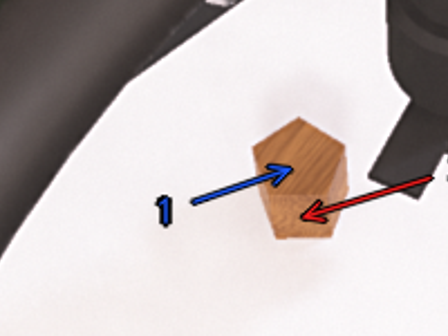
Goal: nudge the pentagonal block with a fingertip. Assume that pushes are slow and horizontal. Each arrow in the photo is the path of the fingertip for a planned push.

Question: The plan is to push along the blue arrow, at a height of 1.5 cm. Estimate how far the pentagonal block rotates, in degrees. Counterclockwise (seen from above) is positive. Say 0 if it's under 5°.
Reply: -45
